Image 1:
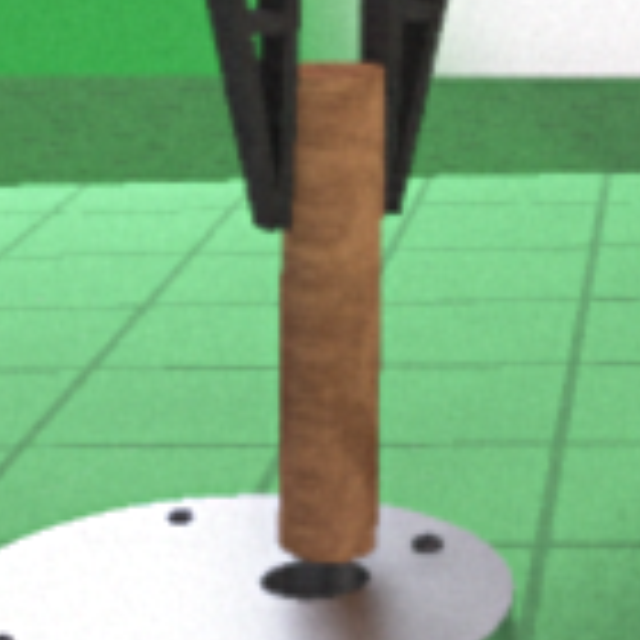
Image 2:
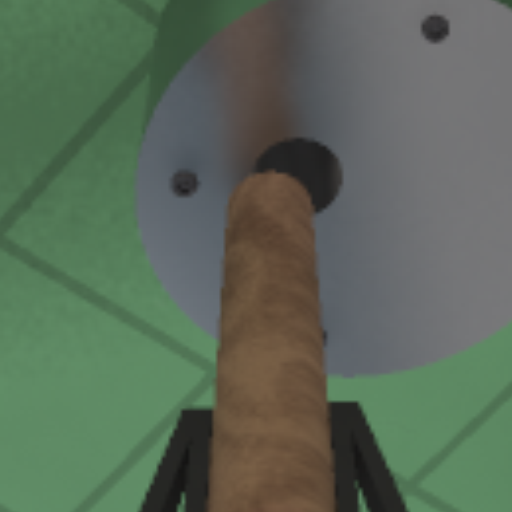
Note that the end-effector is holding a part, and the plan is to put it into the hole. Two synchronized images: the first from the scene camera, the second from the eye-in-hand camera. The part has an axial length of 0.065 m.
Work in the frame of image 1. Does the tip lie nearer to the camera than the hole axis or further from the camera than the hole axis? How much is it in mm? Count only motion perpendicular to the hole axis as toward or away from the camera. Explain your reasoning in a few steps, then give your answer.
Image 1: tip at (327,542), hole at (314,578)
Image 2: tip at (269,210), hole at (296,179)
Let g be the gap along the axis, d the offset away from image 1's camera, and s the offset to the right in image 1
s ≈ 2.0 mm
In image 1 it looks 4.6 mm out along the axis: 0.93 g + 0.36 d = 4.6
In image 2 it looks -4.9 mm across the axis (right is positive): -0.6 d - 0.8 s = -4.9
Solving: g = 2.8 mm, d = 5.5 mm
=> Further, 5.5 mm
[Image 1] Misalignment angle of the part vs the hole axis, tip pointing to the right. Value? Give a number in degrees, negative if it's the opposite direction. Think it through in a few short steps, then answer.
Tip at (327,542)
50 mm back along its center line: (332,181)
If it were straight, that would be at (308,180)
The difference has a component of 23.9 px to the right
At about 7.5 px/mm, that's 23.9 / 7.5 = 3.2 mm
Its back end leans asin(3.2 / 50) = 4° that way, so its tip points to the left
=> -4
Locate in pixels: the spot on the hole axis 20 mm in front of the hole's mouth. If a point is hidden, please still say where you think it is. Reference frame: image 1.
(306,432)
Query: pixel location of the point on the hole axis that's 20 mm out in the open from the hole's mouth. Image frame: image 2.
(306,257)
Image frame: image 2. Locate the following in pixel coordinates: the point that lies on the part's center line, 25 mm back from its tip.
(270,308)
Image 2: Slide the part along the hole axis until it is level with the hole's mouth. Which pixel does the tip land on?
(268,200)
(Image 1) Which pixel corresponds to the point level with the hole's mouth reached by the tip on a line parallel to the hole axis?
(328,562)
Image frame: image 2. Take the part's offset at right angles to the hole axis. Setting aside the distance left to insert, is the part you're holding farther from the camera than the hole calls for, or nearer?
Farther
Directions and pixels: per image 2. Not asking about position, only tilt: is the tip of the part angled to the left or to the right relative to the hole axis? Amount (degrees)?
Right, 2 degrees
